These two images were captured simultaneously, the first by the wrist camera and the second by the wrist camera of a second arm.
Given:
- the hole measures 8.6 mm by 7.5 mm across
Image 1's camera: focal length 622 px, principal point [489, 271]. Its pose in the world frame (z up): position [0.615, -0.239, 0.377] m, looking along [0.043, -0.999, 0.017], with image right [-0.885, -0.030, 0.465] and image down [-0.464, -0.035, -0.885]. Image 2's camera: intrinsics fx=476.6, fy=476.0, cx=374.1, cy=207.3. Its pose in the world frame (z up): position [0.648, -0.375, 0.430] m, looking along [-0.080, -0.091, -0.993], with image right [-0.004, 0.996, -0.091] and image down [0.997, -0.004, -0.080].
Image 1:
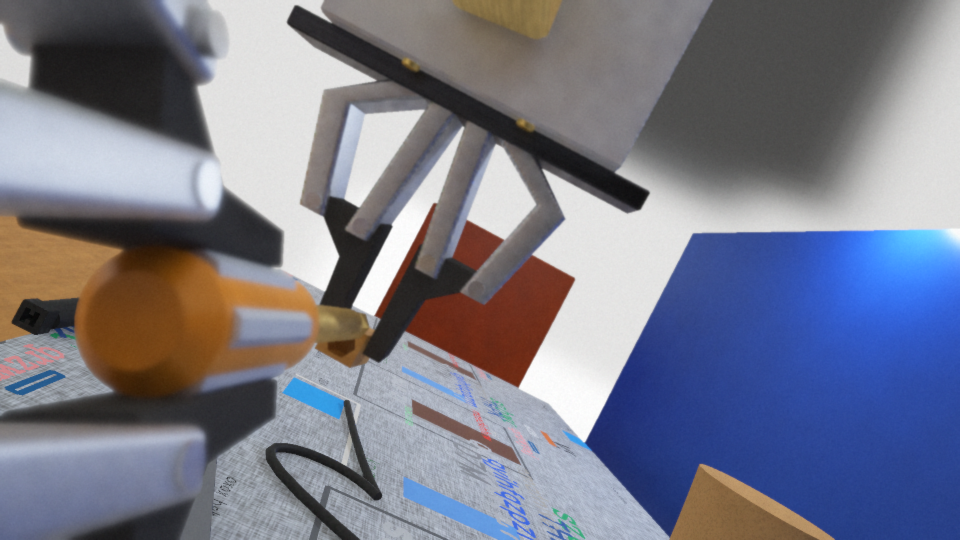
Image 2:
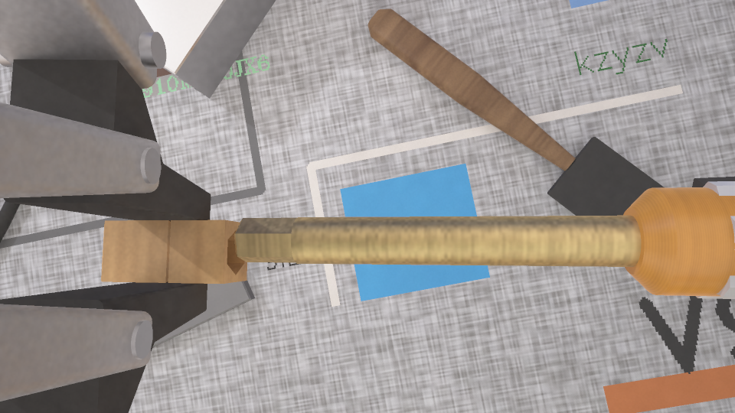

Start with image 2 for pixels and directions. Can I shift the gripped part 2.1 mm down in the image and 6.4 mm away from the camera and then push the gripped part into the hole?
Not yet. Twist the gripped part 16° clockwise, as seen from its rear end. Then make that move, and push it straight in.
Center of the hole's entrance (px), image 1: [341, 342]
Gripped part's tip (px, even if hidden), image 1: [356, 324]
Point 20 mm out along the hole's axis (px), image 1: [321, 344]
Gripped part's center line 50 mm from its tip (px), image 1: [298, 323]
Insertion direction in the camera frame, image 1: [0.00, 0.09, 1.00]
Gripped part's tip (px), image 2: [242, 240]
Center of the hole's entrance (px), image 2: [236, 251]
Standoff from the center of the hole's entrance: 4.0 mm
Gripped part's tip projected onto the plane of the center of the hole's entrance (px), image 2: [220, 240]
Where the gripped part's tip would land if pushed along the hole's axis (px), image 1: [359, 324]

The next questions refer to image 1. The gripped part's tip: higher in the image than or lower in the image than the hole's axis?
Higher

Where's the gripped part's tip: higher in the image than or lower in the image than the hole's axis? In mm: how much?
Higher, 4.7 mm
